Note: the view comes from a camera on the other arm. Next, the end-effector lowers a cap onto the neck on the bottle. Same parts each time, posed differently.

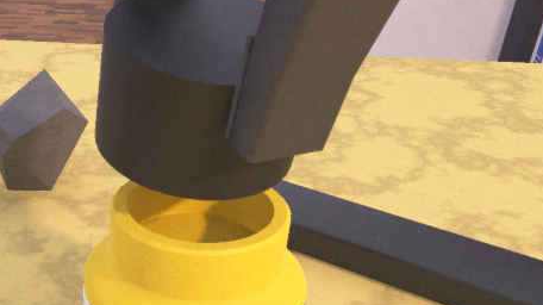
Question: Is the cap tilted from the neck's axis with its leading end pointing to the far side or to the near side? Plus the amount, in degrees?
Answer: 7.4 degrees to the far side

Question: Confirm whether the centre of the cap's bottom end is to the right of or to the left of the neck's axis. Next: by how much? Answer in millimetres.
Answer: 3.2 mm left

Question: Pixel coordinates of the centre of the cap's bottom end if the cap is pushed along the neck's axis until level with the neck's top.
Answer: (189, 189)

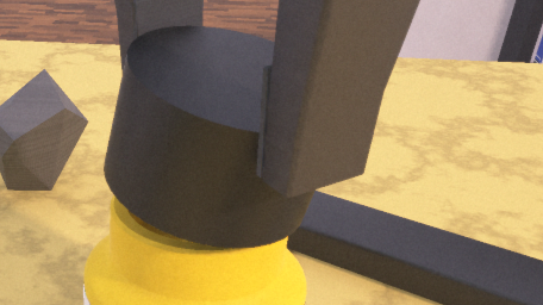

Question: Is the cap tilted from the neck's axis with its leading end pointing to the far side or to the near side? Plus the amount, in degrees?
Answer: 4.8 degrees to the far side

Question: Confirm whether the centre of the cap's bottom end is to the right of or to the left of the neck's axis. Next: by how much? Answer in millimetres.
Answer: 0.7 mm right

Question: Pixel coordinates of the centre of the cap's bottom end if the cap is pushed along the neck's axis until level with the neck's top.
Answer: (201, 210)

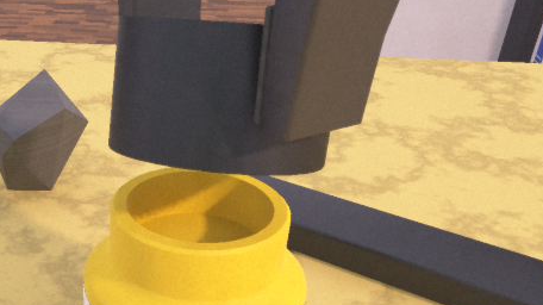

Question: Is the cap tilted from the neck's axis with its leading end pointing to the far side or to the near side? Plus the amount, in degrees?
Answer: 16.4 degrees to the near side

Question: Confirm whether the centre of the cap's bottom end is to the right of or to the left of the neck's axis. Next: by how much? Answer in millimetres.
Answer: 2.6 mm right

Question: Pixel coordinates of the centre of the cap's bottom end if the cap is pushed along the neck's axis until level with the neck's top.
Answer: (207, 215)

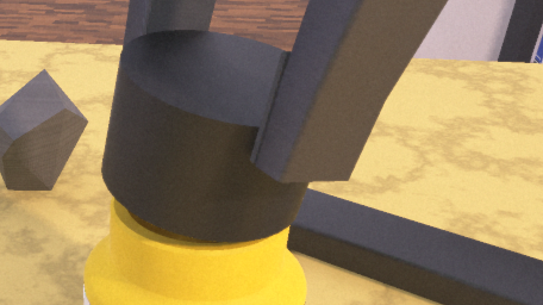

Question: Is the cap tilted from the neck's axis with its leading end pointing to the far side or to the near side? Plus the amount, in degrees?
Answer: 3.3 degrees to the far side

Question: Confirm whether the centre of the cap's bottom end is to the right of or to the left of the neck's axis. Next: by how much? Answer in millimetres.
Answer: 0.4 mm left

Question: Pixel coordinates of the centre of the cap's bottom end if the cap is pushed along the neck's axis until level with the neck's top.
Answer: (197, 203)

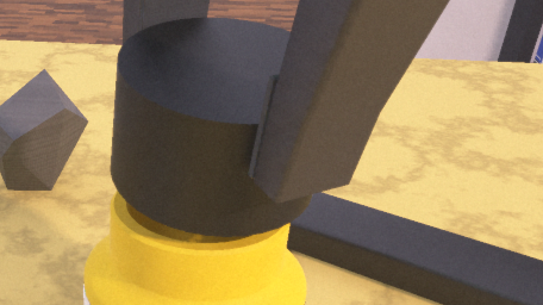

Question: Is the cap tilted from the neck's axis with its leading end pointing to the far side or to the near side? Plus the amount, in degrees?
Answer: 7.8 degrees to the far side

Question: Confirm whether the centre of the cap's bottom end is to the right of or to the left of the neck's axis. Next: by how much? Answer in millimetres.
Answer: 2.2 mm right

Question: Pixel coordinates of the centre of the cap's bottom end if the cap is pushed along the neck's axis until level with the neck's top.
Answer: (207, 202)

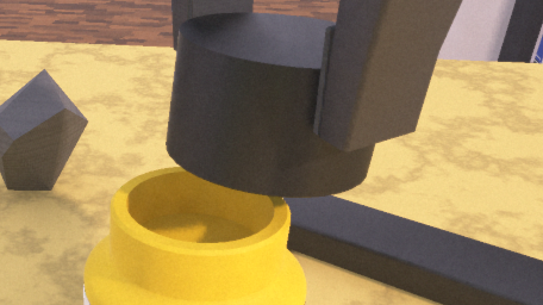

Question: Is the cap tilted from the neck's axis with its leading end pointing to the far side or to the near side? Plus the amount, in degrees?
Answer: 3.3 degrees to the near side

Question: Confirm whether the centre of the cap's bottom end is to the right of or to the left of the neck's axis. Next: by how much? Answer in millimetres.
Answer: 16.0 mm right

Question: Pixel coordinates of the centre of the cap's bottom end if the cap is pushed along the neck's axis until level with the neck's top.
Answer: (259, 192)

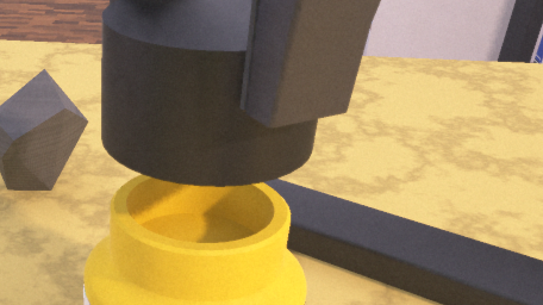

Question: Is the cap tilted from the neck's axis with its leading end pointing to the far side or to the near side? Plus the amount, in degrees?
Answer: 0.0 degrees

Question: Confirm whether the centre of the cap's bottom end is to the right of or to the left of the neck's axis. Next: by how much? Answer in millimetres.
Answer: 0.0 mm

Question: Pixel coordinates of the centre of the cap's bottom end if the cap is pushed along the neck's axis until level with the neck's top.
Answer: (199, 204)

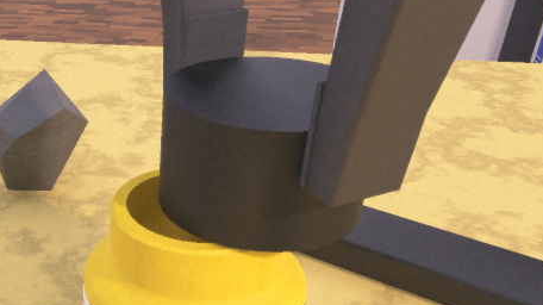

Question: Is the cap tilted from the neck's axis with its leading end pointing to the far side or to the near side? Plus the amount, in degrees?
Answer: 0.8 degrees to the near side

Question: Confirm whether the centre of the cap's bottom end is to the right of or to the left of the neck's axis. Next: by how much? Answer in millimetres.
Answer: 15.5 mm right

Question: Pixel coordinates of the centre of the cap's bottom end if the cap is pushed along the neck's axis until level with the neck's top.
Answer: (256, 202)
